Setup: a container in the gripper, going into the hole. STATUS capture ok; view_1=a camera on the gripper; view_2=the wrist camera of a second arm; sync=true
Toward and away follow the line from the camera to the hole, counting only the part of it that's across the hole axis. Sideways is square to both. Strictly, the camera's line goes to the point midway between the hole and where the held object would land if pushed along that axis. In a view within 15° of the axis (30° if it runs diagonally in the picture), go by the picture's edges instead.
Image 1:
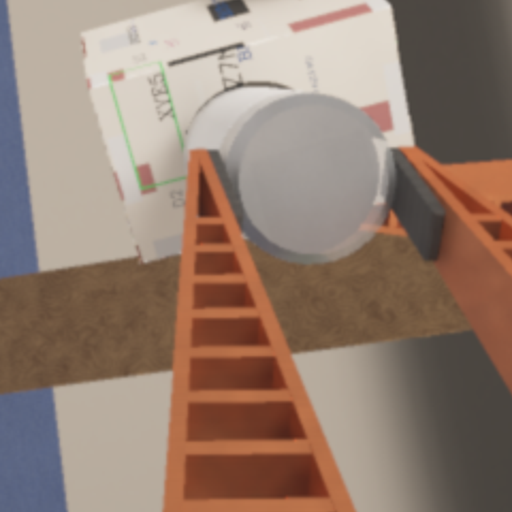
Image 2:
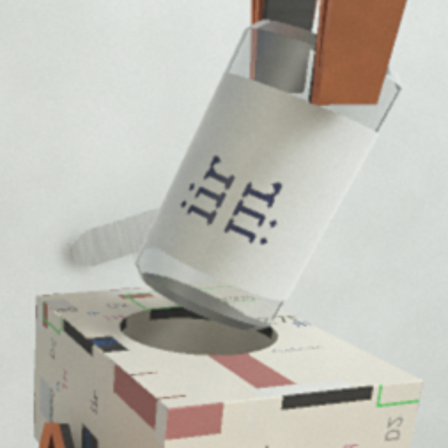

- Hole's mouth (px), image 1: (253, 143)
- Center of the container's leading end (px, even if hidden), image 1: (249, 153)
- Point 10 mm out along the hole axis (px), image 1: (263, 165)
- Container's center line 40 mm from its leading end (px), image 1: (299, 174)
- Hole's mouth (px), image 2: (197, 329)
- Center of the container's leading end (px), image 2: (198, 300)
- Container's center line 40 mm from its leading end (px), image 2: (302, 98)
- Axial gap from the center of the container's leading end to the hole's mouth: 5.2 mm
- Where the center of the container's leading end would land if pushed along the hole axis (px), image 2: (195, 326)
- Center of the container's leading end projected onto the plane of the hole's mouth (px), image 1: (244, 143)
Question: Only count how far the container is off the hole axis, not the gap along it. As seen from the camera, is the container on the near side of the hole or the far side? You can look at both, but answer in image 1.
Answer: near
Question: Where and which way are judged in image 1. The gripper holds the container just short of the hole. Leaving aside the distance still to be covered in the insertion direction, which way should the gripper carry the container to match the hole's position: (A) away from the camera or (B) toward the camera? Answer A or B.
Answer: A
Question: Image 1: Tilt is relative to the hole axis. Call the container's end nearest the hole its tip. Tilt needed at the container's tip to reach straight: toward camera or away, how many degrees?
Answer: Toward, 19.5°
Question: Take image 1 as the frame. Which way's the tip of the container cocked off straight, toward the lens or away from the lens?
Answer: Away
